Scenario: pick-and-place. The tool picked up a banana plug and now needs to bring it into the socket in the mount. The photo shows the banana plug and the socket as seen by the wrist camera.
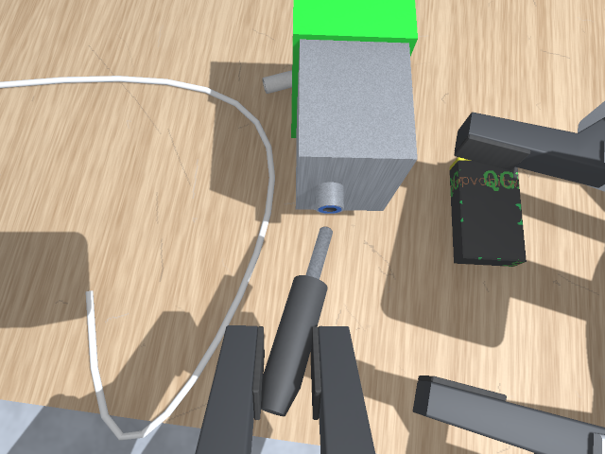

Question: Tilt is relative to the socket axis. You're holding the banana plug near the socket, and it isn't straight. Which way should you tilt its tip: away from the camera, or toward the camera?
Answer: toward
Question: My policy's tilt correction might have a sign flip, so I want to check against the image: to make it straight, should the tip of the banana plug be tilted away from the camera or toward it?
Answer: The tip should be tilted toward the camera.
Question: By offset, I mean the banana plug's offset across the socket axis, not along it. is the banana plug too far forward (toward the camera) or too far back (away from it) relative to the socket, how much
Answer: too far forward, 3 mm
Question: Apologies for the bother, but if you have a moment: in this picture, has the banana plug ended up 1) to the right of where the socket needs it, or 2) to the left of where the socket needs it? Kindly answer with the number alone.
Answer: 2
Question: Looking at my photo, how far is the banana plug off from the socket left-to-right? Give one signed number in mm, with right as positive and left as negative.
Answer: -1 mm
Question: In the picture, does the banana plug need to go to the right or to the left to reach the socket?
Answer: It needs to go to the right.
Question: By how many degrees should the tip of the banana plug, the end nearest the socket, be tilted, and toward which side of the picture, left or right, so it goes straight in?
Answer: 15° to the left
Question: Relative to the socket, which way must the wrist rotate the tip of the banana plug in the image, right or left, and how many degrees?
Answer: Left, 15 degrees
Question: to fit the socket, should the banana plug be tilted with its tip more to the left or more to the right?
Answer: left
